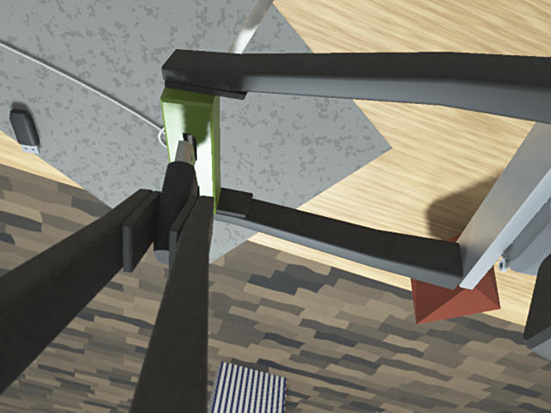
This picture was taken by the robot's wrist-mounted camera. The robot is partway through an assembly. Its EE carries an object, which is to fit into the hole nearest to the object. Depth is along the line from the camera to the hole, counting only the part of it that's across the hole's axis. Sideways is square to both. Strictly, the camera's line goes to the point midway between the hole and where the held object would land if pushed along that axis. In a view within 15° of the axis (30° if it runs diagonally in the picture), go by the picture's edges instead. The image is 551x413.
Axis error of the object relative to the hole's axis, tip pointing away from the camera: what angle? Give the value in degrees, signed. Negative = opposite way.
-13

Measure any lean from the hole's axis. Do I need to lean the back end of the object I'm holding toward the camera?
Yes.

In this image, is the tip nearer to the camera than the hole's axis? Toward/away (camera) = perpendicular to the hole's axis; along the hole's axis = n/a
yes

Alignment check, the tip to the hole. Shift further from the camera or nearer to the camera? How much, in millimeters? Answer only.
further, 3 mm

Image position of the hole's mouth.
(190, 149)

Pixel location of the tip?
(188, 152)

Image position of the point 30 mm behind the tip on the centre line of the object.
(172, 231)

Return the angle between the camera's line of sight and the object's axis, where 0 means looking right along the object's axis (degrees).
56°

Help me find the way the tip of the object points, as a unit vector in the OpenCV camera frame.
[0.06, -0.88, 0.47]

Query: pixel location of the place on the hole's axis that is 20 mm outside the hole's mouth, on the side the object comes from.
(178, 189)

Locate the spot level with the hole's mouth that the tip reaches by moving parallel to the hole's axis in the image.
(190, 143)
